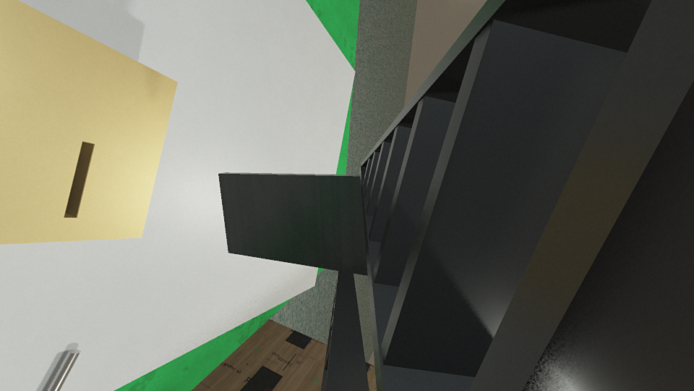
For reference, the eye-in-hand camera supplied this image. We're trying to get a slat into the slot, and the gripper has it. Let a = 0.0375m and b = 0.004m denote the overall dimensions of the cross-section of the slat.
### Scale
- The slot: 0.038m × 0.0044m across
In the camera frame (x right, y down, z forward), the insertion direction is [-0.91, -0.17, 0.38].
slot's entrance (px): [79, 180]
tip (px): [226, 213]
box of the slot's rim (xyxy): [64, 141, 94, 217]
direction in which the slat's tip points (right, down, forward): [-0.93, -0.04, 0.36]
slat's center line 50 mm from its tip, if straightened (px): [319, 238]
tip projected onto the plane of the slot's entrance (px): [129, 186]

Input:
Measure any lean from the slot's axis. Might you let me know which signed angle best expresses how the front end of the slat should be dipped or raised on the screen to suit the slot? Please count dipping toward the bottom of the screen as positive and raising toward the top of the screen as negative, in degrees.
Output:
-7.5°

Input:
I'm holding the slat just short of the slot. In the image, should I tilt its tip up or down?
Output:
Up

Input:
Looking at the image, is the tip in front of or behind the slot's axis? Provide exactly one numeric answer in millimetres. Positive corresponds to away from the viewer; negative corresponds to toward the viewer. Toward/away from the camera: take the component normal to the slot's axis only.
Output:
21.4

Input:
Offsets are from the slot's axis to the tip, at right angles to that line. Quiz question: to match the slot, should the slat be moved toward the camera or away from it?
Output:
Toward it

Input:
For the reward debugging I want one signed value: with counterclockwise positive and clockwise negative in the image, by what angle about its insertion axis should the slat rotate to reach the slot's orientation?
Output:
-17.1°

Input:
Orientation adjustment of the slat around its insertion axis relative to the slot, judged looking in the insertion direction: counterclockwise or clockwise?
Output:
clockwise
